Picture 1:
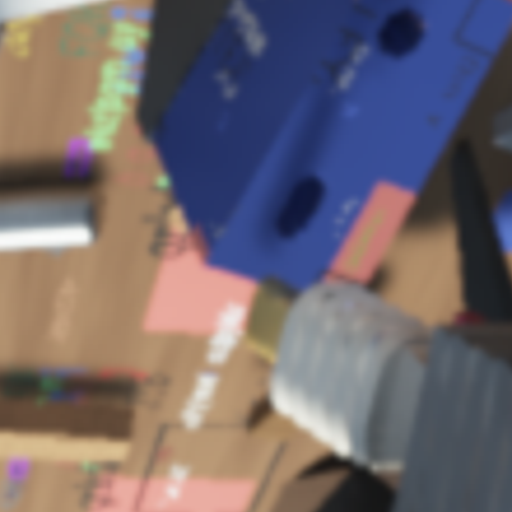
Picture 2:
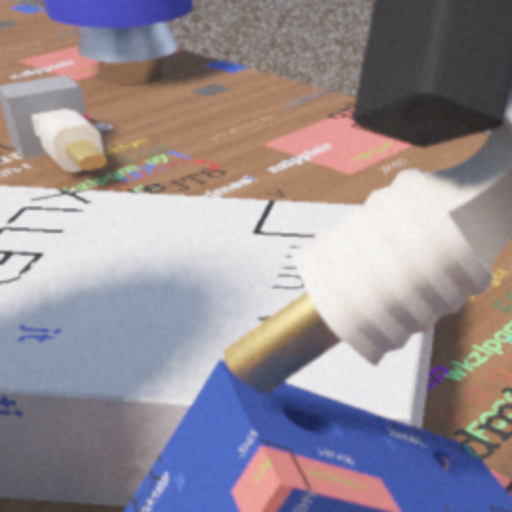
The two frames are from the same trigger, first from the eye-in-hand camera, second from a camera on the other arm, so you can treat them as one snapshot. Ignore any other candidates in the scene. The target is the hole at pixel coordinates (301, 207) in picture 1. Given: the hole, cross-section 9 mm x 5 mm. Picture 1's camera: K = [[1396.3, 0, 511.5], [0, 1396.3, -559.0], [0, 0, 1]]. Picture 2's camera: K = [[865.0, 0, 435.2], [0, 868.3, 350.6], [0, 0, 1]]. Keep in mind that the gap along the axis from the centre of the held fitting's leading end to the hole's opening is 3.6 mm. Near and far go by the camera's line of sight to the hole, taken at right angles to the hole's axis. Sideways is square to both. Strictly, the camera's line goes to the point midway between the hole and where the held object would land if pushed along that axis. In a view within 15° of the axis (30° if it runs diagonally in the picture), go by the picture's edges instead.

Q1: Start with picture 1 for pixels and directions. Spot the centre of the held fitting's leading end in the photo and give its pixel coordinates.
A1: x=260, y=309

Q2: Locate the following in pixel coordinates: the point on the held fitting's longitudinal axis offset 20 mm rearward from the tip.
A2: x=354, y=366

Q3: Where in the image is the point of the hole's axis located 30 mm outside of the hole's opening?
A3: x=382, y=356

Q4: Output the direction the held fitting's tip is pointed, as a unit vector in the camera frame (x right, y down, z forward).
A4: [-0.71, 0.07, 0.70]

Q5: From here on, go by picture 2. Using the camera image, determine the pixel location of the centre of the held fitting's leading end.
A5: x=245, y=372

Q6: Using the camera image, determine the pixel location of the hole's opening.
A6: x=312, y=422

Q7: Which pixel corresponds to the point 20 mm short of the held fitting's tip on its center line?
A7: x=379, y=277

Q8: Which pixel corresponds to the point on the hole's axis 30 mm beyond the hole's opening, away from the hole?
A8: x=441, y=230

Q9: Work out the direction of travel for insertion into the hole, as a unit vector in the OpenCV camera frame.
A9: [-0.56, 0.80, 0.23]

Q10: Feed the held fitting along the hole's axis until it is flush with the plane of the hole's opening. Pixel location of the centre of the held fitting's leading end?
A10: x=230, y=396

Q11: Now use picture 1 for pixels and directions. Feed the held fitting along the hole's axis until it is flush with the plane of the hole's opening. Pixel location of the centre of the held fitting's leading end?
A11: x=253, y=292

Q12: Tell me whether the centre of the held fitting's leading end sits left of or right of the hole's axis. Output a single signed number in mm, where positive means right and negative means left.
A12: -10.4

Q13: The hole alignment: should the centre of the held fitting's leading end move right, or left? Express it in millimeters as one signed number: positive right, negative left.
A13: 10.4

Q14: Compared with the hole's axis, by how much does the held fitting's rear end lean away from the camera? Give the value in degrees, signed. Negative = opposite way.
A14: -2.2

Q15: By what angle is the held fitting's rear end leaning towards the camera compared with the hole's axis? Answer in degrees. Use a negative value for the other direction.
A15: 2.2

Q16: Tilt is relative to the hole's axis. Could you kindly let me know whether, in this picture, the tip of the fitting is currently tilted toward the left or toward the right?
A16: The tip is tilted toward the left.

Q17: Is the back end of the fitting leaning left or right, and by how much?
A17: Right, 21.1°

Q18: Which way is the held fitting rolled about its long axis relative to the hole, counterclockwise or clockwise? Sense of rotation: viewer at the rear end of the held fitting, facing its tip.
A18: Counterclockwise

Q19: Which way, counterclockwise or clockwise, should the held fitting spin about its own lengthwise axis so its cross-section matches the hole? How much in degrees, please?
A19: 7.6° clockwise

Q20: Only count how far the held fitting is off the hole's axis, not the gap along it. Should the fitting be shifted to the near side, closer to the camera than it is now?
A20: Yes

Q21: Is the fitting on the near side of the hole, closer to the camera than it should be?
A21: No
